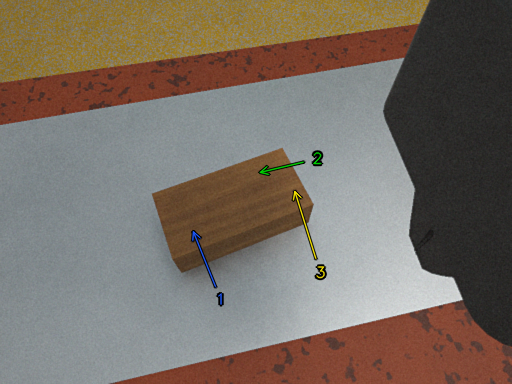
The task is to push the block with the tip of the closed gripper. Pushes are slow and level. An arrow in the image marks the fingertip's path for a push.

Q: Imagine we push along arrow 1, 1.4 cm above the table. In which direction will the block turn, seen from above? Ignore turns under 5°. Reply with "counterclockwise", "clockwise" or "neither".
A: clockwise
